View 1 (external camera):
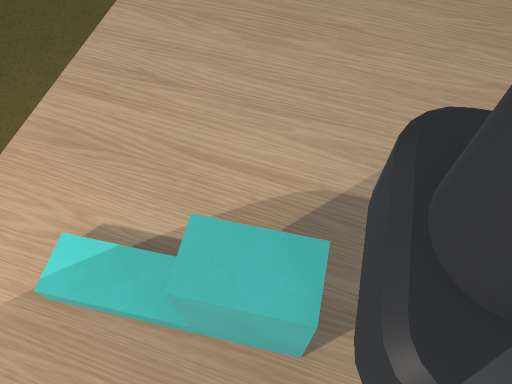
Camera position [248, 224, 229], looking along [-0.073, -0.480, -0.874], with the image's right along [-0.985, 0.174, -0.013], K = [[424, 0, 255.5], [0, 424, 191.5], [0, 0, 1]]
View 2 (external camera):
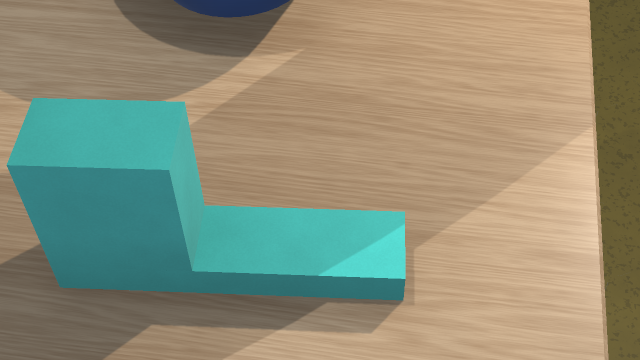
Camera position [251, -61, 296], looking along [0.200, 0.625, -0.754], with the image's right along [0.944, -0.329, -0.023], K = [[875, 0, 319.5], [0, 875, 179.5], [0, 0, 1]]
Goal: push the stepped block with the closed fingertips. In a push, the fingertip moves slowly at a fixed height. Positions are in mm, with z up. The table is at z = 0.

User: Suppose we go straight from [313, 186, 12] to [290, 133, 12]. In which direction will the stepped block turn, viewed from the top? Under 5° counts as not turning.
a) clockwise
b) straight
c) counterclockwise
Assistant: a

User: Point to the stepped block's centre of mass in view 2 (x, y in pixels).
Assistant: [162, 212]
